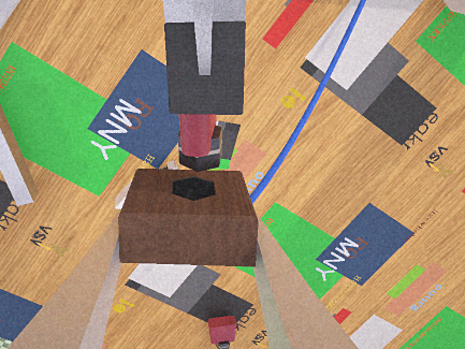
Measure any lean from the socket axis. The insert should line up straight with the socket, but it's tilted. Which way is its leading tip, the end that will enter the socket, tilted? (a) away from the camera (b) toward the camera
a
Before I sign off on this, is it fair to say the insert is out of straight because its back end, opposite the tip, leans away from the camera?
No
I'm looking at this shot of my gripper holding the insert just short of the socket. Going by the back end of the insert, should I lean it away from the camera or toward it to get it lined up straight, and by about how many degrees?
Away from the camera, 7°
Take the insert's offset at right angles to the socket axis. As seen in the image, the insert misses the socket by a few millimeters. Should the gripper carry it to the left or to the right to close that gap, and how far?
To the left, 3.0 mm
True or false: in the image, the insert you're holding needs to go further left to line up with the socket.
True
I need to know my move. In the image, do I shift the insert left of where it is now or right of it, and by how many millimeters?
Left of it, 3.0 mm
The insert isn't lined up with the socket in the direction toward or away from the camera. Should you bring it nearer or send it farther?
Farther
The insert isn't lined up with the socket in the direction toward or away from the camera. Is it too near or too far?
Too near
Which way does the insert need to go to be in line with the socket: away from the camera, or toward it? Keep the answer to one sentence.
It needs to go away from the camera.
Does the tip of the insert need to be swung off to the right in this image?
No.
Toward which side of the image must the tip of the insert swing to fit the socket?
Left
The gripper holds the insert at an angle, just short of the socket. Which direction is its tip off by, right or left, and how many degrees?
Right, 2 degrees
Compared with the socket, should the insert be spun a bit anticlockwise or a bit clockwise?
anticlockwise
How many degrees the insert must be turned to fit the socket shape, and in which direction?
11° counterclockwise
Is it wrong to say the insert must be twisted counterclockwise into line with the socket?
No
